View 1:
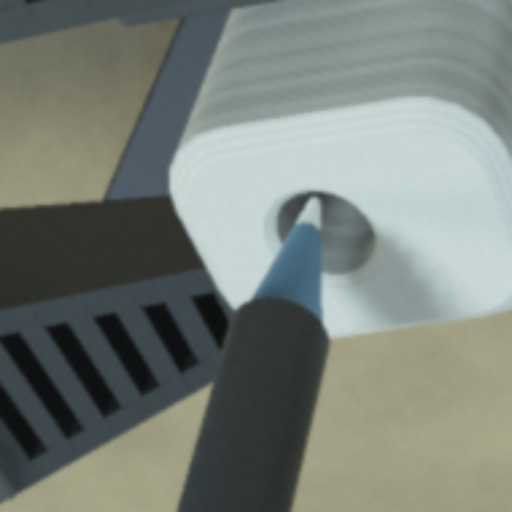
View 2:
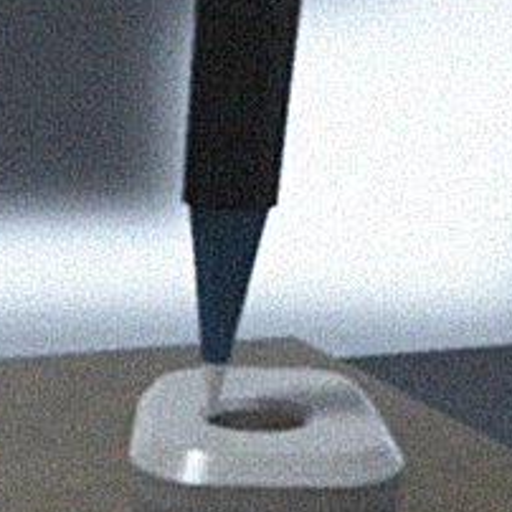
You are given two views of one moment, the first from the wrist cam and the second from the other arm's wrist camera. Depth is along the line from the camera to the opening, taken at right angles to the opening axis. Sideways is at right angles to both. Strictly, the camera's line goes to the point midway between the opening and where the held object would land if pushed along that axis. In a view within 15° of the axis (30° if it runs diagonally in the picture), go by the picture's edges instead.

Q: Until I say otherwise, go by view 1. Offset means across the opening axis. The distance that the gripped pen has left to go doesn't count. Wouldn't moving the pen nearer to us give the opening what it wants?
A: No

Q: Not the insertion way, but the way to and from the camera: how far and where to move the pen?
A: 3.8 mm farther from the camera

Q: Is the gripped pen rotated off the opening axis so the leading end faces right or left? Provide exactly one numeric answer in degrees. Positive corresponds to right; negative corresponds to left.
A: -1

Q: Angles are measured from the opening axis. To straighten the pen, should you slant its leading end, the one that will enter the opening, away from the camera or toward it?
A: away

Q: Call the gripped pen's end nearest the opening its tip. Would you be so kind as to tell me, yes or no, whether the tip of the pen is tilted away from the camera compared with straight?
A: No
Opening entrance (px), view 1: (324, 239)
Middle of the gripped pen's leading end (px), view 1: (315, 201)
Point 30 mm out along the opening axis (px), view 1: (259, 471)
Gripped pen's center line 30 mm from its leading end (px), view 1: (251, 447)
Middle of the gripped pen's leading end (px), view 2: (210, 409)
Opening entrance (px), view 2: (256, 414)
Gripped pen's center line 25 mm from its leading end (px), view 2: (239, 96)
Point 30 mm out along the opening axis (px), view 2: (283, 21)
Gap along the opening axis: 0.0002 m
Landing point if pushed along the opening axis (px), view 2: (210, 410)
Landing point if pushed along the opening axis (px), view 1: (315, 200)
